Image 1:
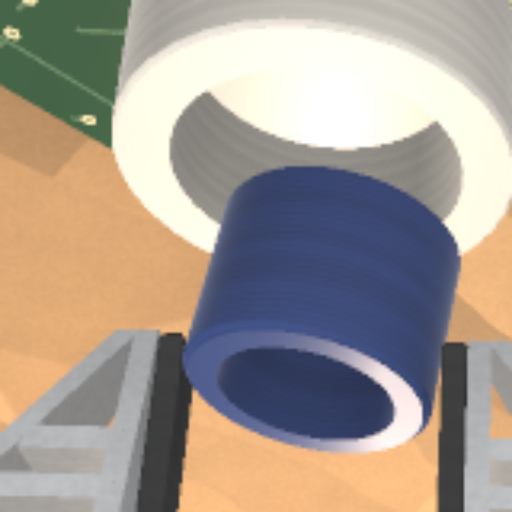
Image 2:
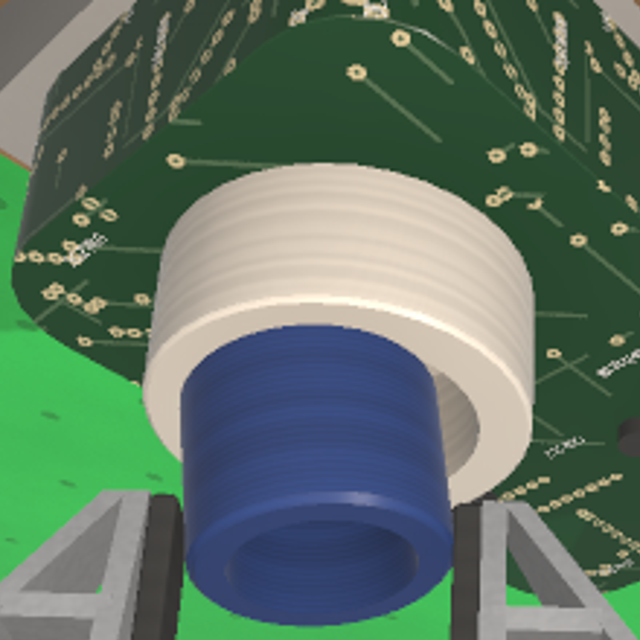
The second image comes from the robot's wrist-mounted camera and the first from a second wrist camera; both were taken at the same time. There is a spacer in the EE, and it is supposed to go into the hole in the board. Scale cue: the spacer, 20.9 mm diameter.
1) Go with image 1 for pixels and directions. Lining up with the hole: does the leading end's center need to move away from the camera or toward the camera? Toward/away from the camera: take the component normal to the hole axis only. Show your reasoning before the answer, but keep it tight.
Image 1: leading end at (343, 245), hole at (318, 172)
Image 2: leading end at (310, 405), hole at (340, 426)
Let g be the gap along the axis, d the offset away from image 1's camera, and s the offset to the right in image 1
s ≈ 2.6 mm
In image 1 it looks 5.9 mm out along the axis: 0.79 g + 0.62 d - 0.01 s = 5.9
In image 2 it looks -1.4 mm out along the axis: 0.83 g - 0.56 d = -1.4
Solving: g = 2.6 mm, d = 6.3 mm
Answer: Toward

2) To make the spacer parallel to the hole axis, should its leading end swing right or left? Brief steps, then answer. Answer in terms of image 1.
Leading end at (343, 245)
10 mm back along its center line: (319, 342)
If it were straight, that would be at (335, 344)
The difference has a component of 16.4 px left
At about 11.99 px/mm, that's 16.4 / 11.99 = 1.4 mm
Its rear end leans asin(1.4 / 10) = 8° that way, so its leading end points right
Answer: Left
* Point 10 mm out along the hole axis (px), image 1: (309, 273)
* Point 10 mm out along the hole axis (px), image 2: (332, 525)
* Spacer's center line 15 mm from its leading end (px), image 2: (323, 566)
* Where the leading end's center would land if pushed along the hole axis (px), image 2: (312, 379)
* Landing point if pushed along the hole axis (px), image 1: (344, 221)

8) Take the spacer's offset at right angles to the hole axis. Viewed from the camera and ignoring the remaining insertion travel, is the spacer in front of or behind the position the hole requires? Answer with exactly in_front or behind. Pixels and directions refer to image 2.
in_front

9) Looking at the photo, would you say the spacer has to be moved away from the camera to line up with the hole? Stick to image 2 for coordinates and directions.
Yes
